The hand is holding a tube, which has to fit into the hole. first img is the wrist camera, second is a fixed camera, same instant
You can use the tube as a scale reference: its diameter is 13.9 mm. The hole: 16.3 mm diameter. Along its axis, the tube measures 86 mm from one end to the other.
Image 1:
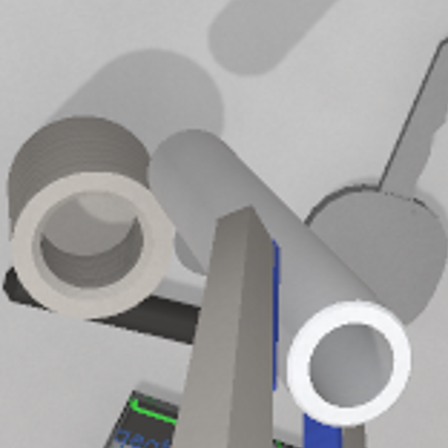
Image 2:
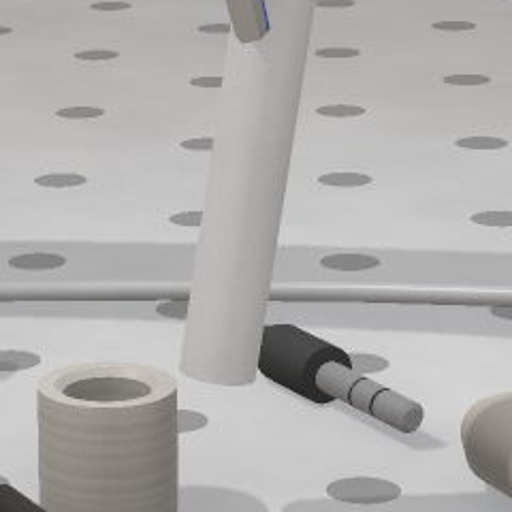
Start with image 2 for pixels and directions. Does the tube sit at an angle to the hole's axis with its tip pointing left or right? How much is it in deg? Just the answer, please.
Left, 8°

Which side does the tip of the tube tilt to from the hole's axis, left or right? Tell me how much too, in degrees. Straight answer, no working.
Left, 8°

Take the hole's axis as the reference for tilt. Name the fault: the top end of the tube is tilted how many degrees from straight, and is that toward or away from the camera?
4 degrees away from the camera
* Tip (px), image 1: [191, 172]
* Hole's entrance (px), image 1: [93, 246]
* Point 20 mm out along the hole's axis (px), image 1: [103, 303]
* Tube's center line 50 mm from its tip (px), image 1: [269, 266]
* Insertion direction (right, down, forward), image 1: [-0.17, -0.33, 0.93]
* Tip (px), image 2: [217, 374]
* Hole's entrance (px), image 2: [107, 384]
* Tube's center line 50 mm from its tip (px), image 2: [259, 103]
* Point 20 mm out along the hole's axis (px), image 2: [106, 279]
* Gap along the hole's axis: 0.002 m
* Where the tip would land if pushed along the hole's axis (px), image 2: [217, 385]
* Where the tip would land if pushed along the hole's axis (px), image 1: [189, 167]

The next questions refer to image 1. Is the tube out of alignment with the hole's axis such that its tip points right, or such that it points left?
Left

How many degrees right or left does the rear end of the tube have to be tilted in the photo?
5° left.
